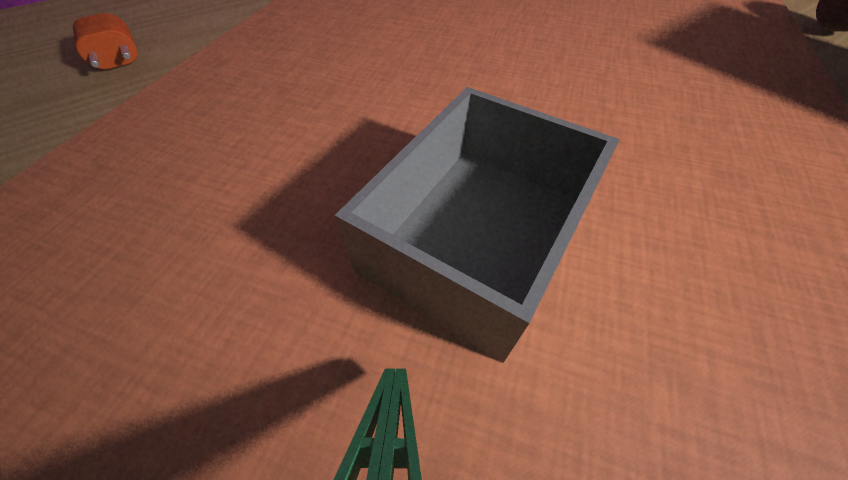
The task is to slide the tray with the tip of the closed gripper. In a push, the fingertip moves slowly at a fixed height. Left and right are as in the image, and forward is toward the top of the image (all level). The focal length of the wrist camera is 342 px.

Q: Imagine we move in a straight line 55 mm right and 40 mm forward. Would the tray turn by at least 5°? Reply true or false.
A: true

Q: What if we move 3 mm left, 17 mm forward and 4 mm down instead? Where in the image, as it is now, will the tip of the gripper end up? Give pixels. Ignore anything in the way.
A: (389, 330)
